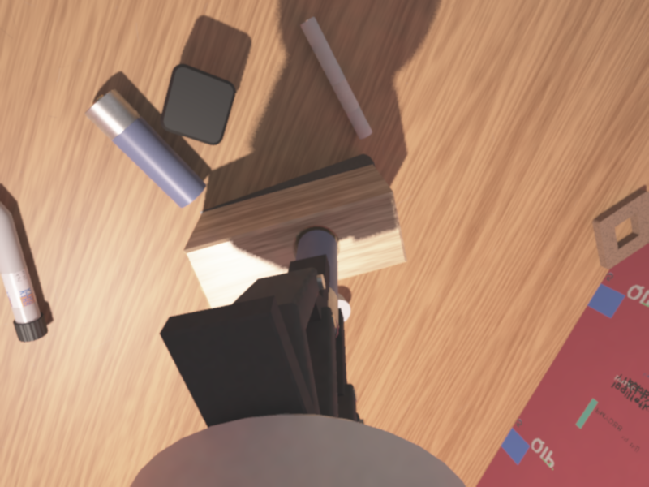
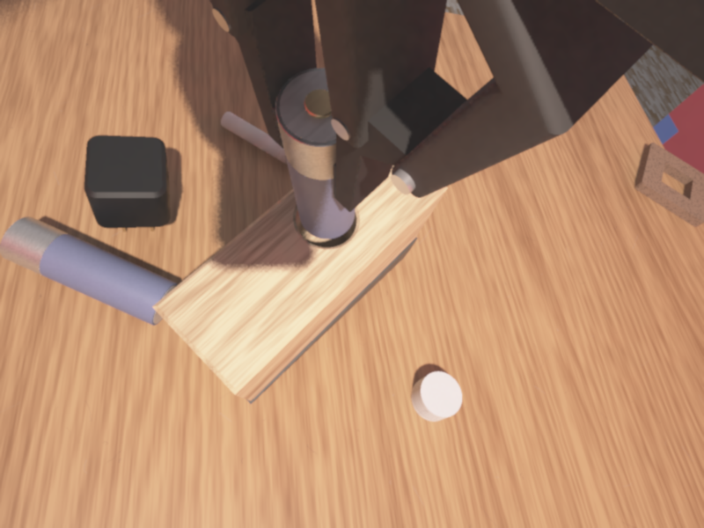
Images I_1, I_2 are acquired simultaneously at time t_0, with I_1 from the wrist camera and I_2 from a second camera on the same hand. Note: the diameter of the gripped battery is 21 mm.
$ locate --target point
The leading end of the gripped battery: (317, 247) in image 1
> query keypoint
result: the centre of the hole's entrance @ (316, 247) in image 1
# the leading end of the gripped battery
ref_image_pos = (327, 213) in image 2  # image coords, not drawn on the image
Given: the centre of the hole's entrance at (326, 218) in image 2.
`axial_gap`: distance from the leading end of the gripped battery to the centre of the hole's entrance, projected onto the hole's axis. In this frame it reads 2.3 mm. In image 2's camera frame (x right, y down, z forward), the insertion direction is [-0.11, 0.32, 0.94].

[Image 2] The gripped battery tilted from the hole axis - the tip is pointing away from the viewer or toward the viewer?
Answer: Away
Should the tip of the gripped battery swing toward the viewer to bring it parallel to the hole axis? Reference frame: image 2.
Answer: Yes
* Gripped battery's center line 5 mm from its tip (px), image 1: (317, 252)
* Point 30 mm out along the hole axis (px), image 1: (320, 274)
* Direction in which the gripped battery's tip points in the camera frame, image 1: [0.02, -0.44, 0.90]
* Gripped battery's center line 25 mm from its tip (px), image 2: (325, 185)
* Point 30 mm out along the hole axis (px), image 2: (332, 179)
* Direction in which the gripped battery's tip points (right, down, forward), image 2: [-0.03, 0.25, 0.97]
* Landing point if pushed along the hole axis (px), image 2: (326, 215)
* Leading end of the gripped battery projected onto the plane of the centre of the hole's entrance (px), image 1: (317, 245)
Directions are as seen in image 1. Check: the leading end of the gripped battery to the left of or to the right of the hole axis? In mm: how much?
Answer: 0.6 mm right
